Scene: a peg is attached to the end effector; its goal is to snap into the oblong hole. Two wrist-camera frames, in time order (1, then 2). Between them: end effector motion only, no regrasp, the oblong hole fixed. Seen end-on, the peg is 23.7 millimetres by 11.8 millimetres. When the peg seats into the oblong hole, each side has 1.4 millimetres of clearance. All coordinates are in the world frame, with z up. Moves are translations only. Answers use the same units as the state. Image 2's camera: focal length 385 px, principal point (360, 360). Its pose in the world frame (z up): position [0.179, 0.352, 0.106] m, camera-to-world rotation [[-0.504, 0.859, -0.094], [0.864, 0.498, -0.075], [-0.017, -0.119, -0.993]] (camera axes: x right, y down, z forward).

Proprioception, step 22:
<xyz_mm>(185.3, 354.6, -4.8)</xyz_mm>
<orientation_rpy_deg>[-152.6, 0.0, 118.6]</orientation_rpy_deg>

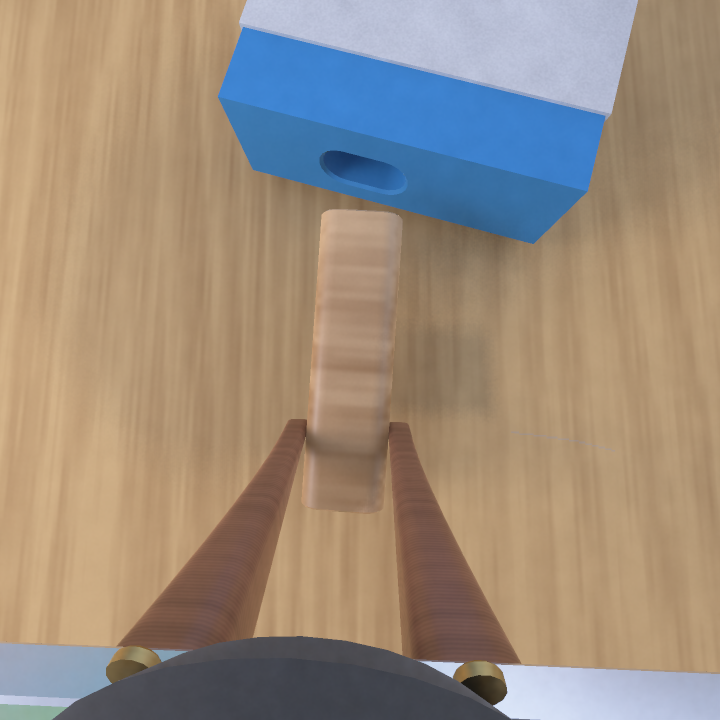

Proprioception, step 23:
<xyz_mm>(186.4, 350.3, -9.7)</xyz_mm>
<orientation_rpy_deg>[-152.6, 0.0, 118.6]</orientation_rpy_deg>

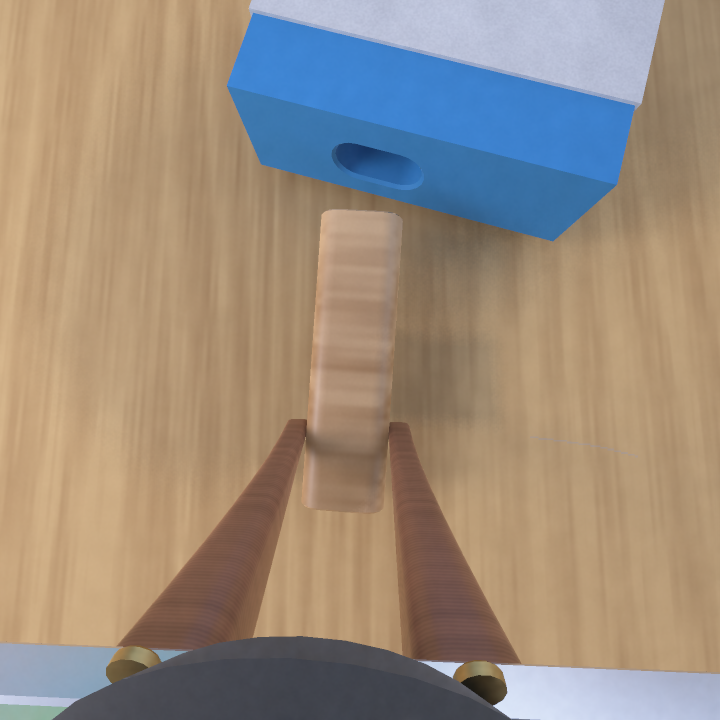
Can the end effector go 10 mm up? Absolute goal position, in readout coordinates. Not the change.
(186.4, 350.3, 0.3)

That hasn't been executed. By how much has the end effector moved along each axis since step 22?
(1.1, -4.3, -4.9)

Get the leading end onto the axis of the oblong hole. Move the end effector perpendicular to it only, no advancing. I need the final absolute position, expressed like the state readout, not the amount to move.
(186.4, 350.2, -10.4)
